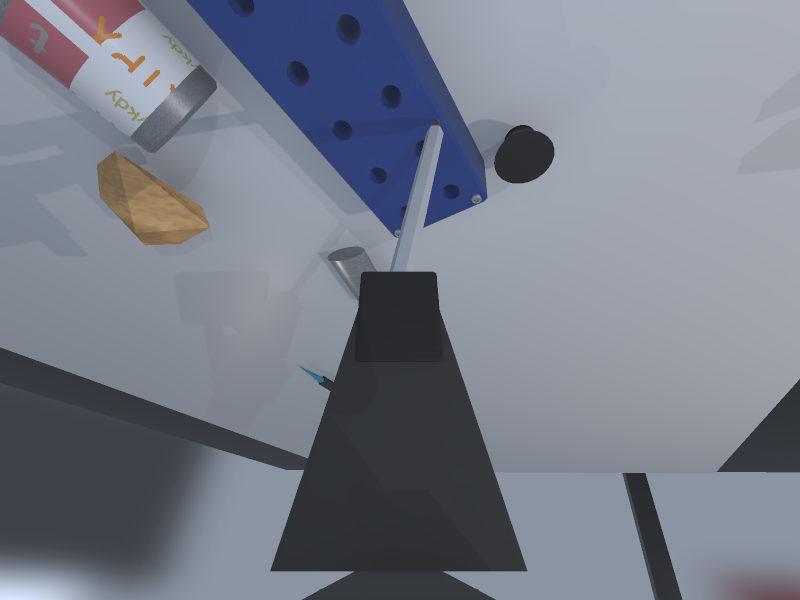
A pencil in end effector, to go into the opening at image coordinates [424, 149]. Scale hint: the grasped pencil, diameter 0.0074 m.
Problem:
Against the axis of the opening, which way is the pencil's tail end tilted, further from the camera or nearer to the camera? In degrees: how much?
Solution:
0°
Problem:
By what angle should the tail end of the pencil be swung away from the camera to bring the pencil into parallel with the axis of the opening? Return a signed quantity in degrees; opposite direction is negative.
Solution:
0
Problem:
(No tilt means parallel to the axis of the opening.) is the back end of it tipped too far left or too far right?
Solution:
left
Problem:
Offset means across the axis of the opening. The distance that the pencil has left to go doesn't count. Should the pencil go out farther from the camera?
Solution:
Yes
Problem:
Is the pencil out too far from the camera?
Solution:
No
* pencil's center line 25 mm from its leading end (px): (430, 150)
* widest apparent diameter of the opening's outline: 20 px
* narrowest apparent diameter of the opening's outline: 18 px
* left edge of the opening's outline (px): (414, 149)
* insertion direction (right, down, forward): [0.09, -0.81, 0.58]
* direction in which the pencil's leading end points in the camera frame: [0.19, -0.80, 0.57]
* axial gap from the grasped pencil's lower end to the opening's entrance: 0.2 mm
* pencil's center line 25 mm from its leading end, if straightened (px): (436, 150)
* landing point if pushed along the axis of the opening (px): (438, 119)
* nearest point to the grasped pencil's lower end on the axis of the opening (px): (424, 149)
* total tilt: 6°
